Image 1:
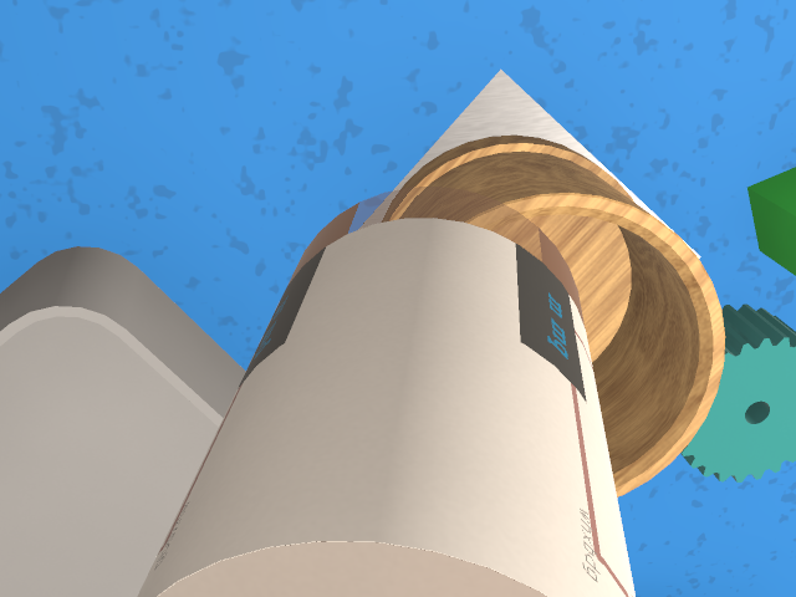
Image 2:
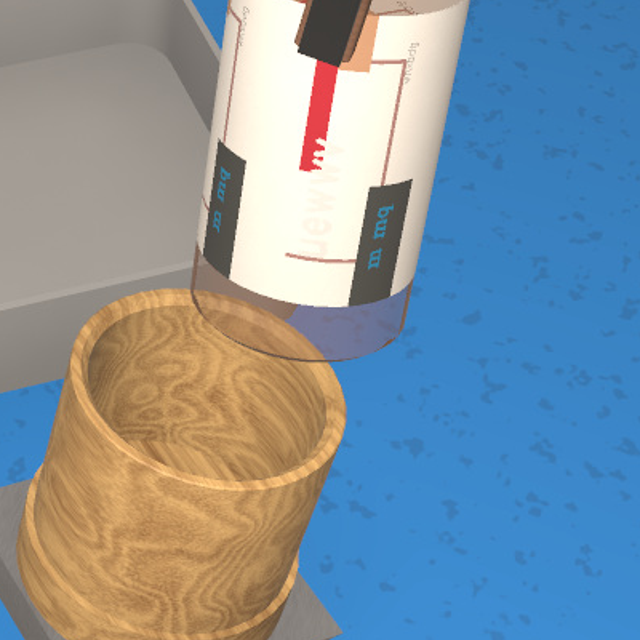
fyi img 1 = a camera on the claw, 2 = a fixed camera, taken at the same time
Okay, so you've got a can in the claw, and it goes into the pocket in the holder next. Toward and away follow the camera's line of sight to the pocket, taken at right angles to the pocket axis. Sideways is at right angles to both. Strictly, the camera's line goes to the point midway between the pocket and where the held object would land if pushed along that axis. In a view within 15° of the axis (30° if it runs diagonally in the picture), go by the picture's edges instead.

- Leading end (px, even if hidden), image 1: [432, 321]
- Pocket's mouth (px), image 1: [554, 362]
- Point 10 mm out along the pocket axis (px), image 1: [565, 382]
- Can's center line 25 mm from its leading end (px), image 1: [422, 394]
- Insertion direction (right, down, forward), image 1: [-0.02, -0.30, 0.95]
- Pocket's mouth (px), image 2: [209, 382]
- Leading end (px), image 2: [296, 306]
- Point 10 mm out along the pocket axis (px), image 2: [218, 353]
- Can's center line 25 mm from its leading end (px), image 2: [311, 218]
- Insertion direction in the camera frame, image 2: [-0.16, 0.77, 0.62]
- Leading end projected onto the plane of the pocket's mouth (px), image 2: [284, 339]
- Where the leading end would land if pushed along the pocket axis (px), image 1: [428, 302]
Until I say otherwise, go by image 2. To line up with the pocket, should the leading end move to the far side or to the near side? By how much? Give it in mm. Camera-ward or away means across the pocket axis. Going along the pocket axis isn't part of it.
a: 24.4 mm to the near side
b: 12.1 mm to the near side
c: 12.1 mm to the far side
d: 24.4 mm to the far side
a
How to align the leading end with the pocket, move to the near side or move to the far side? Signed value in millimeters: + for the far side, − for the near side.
-24.4
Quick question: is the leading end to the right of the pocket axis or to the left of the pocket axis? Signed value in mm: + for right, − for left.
14.1
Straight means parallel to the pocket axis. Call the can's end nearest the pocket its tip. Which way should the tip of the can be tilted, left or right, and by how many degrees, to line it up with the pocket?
Left, 8 degrees
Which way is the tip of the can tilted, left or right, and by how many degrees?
Right, 8 degrees
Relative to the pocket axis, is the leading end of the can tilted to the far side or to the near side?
Near side
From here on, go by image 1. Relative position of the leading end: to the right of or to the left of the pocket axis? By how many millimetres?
18.7 mm left
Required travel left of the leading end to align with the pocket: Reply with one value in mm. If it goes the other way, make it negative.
-18.7
